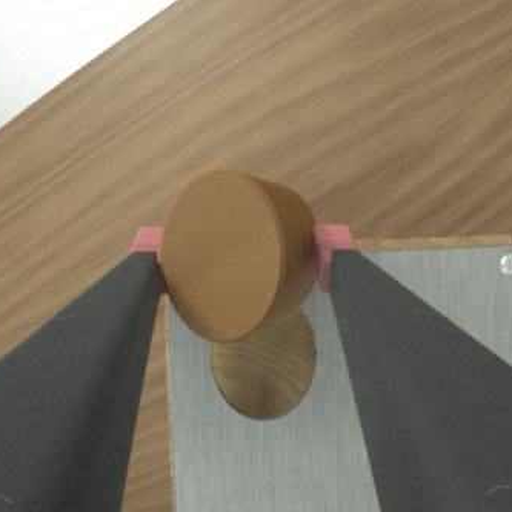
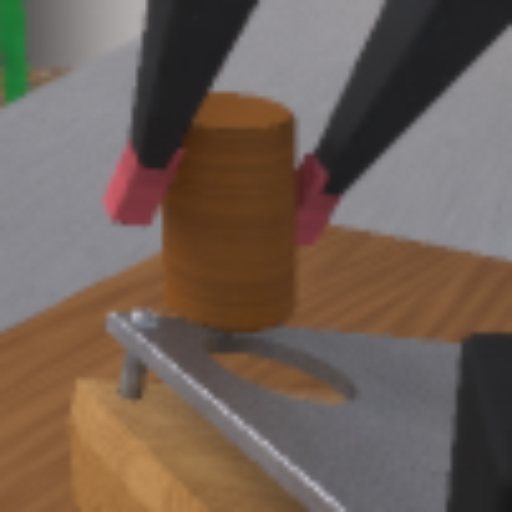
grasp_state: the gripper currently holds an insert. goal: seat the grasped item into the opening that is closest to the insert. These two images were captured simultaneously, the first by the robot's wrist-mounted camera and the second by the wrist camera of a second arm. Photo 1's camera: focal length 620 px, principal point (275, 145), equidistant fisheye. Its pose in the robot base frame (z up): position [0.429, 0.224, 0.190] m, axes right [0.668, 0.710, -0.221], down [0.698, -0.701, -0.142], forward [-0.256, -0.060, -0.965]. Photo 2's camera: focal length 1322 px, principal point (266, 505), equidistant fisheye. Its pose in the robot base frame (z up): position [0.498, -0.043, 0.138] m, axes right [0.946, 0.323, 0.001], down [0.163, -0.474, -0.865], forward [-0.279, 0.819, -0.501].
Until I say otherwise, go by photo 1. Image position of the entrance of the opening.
(263, 355)

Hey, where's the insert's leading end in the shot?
(272, 250)

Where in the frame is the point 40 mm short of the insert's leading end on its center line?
(221, 256)

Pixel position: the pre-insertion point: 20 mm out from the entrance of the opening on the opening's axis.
(266, 371)

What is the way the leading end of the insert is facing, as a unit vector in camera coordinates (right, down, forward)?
[0.24, 0.13, 0.96]

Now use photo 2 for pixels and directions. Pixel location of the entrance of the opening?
(279, 366)

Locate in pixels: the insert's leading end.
(229, 303)

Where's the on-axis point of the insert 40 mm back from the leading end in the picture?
(225, 114)

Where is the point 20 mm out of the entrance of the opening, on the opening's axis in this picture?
(305, 266)

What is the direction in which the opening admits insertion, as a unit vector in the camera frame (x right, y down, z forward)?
[-0.24, 0.90, 0.37]

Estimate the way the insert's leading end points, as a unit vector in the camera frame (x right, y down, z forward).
[0.01, 0.86, 0.51]

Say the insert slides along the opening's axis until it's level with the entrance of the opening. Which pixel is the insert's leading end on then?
(225, 319)

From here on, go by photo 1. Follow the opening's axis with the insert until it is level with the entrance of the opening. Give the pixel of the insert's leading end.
(271, 249)

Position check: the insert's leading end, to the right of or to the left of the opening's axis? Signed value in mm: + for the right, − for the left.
2.2

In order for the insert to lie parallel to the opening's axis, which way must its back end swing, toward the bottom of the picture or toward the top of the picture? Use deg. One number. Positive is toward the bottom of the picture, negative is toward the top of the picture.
-1

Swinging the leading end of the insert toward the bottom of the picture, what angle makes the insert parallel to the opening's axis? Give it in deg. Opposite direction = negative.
1

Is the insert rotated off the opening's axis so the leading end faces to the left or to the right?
right

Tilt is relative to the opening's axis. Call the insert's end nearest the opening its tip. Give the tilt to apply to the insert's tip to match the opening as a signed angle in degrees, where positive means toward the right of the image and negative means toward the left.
-17°

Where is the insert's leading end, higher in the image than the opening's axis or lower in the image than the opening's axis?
higher

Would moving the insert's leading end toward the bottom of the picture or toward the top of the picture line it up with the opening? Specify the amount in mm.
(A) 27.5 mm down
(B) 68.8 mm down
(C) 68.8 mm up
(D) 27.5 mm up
A
